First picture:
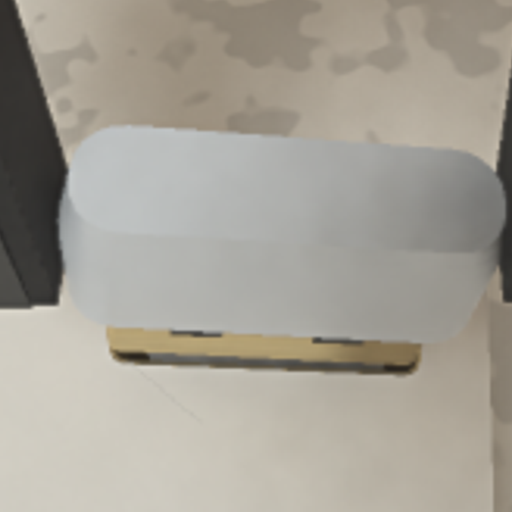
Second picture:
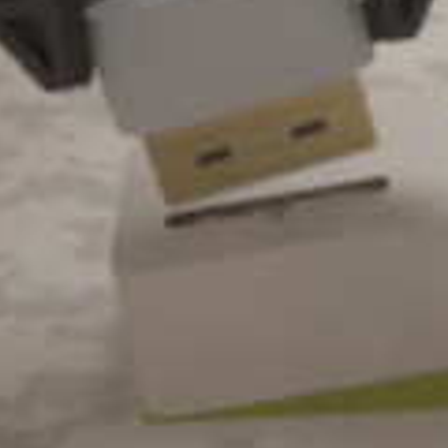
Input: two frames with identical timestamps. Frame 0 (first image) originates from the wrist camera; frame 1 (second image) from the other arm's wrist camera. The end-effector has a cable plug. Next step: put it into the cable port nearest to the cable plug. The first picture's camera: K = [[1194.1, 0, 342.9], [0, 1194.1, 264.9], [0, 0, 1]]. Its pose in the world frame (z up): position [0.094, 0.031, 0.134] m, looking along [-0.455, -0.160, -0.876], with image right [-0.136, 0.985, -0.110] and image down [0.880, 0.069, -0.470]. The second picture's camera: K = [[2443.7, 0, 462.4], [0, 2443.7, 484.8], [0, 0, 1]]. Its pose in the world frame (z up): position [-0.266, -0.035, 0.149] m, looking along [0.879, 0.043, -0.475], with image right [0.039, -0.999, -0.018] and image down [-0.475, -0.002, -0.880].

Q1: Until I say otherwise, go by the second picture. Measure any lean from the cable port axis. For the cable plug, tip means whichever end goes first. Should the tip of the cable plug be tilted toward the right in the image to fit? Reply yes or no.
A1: no
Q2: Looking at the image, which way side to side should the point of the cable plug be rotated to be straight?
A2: Left
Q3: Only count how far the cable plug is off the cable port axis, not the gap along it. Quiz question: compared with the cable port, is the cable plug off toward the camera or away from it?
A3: Away from it
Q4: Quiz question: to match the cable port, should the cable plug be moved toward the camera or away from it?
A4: Toward it
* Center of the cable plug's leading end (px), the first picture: (264, 337)
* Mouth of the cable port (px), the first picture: (266, 343)
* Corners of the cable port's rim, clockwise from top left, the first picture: (118, 315), (416, 327), (416, 372), (112, 359)
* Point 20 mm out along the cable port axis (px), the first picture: (260, 249)
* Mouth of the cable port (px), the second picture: (277, 202)
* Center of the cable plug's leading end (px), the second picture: (272, 173)
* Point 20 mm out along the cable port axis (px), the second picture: (248, 63)
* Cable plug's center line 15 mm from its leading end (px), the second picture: (239, 71)
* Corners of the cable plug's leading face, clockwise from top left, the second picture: (166, 198), (377, 136), (380, 147), (166, 210)
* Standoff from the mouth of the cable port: 3.8 mm
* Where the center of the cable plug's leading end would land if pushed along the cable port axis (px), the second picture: (278, 199)
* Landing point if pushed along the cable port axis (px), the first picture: (265, 353)
